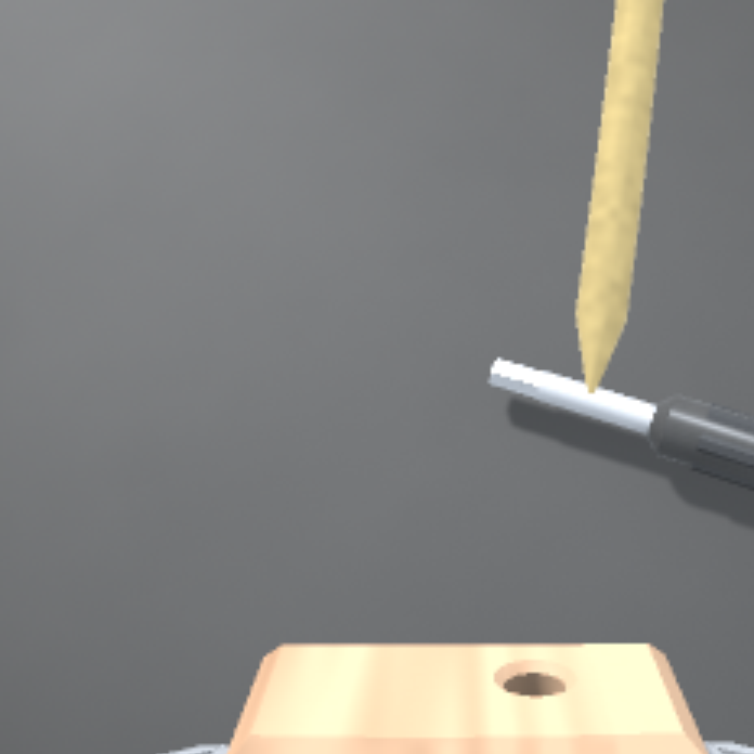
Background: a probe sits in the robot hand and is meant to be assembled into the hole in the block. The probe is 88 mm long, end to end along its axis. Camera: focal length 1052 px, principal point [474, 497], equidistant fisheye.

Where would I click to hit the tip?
[590, 393]
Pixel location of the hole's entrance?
[535, 677]
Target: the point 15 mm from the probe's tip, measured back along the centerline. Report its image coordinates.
[619, 170]
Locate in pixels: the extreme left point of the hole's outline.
[503, 676]
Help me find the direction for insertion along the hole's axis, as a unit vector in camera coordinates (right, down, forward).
[0.00, 0.96, 0.28]
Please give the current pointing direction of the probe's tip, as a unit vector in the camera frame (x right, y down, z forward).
[-0.15, 0.99, -0.03]
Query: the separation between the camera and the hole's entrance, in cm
7.4 cm
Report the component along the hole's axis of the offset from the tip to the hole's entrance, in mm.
20.5
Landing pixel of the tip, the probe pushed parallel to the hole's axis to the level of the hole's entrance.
[580, 687]
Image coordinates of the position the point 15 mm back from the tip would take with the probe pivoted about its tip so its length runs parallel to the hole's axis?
[595, 154]
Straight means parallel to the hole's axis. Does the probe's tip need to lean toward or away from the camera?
It needs to lean away from the camera.
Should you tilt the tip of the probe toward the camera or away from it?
away
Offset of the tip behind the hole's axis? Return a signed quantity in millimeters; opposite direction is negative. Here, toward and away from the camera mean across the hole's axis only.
-1.4
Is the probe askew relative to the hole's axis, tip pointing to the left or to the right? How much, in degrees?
7° left
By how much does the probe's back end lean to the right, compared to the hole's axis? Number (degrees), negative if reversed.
7
